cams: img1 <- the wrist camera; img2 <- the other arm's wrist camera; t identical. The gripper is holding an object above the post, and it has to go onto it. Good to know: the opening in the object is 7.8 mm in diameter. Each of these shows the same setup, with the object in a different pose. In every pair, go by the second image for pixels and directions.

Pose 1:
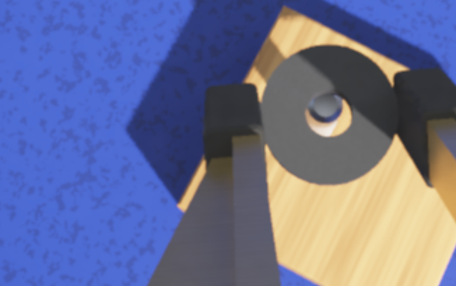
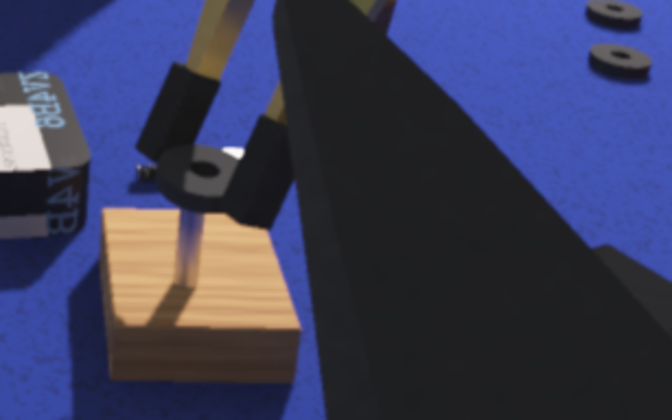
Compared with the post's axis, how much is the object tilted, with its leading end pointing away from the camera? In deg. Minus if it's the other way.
1
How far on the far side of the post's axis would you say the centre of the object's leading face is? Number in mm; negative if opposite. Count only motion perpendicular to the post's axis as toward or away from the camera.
1.7

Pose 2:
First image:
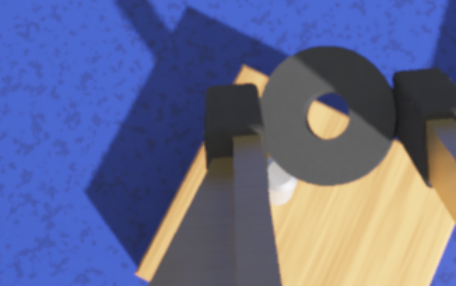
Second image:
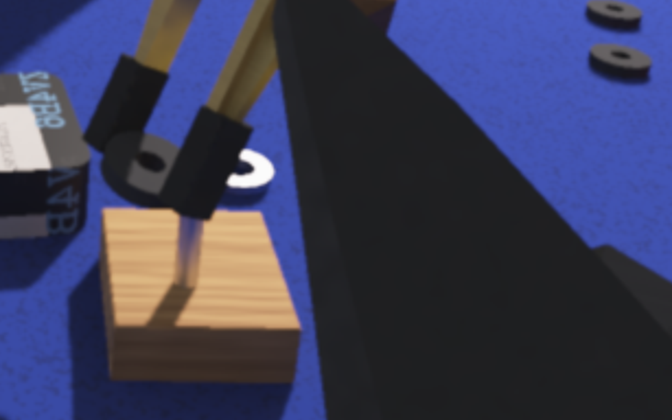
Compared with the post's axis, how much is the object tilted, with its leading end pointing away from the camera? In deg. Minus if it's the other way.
7
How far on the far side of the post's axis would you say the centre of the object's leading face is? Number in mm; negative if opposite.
1.7

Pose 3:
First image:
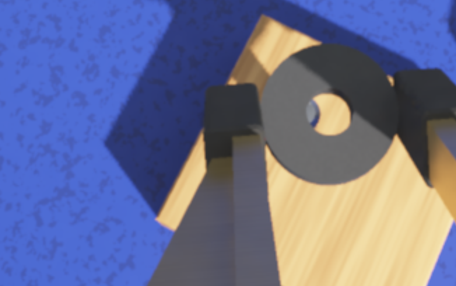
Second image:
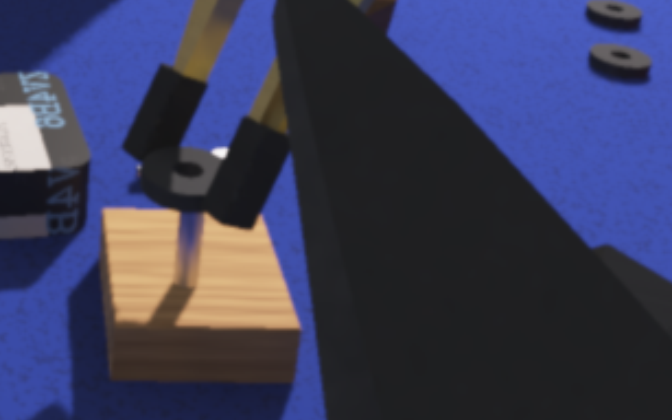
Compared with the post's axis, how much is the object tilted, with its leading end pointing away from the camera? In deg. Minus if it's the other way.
0
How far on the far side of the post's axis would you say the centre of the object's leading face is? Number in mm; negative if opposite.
3.8

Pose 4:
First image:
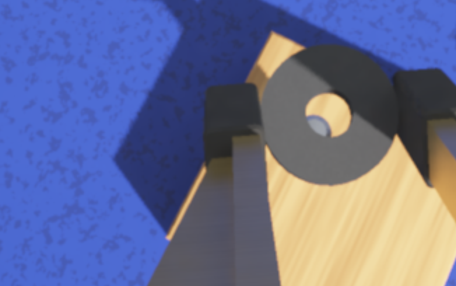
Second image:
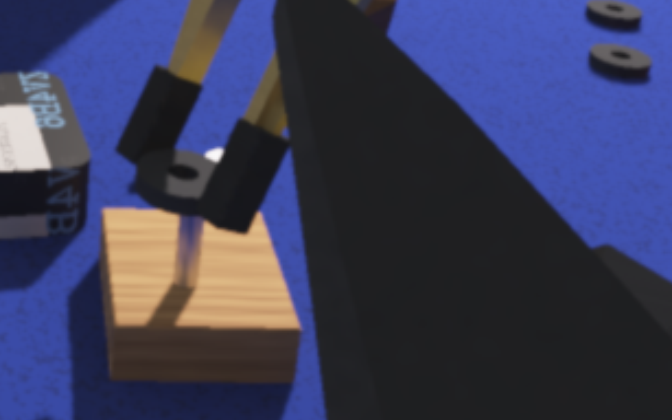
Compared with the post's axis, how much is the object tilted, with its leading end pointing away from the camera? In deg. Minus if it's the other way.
-2
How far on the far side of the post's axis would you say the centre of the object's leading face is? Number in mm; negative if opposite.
0.4

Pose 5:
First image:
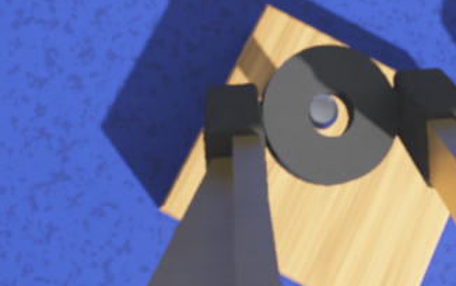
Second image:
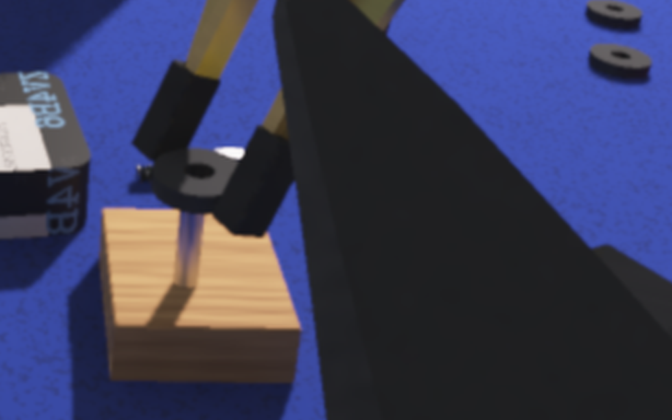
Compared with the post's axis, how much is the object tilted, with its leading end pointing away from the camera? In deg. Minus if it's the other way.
-1
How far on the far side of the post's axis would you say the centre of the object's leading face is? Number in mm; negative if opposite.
1.0

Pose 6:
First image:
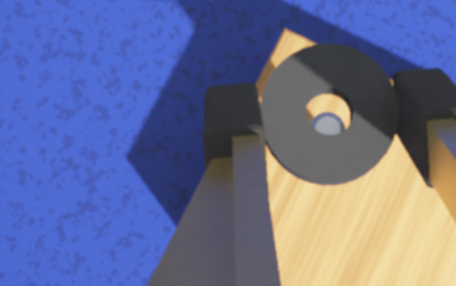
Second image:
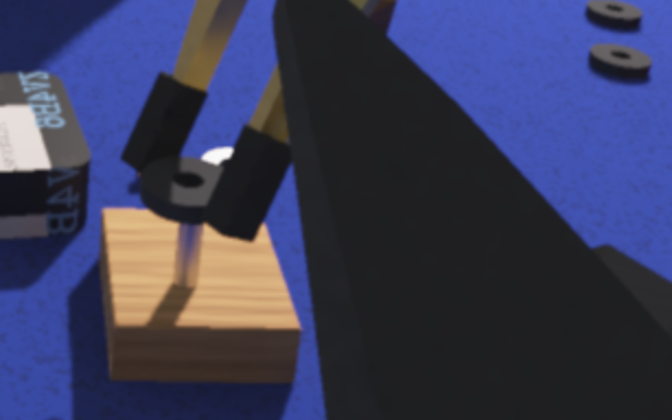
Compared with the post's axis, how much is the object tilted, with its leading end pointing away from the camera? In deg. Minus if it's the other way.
-1
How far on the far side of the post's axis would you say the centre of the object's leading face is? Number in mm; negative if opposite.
-1.3
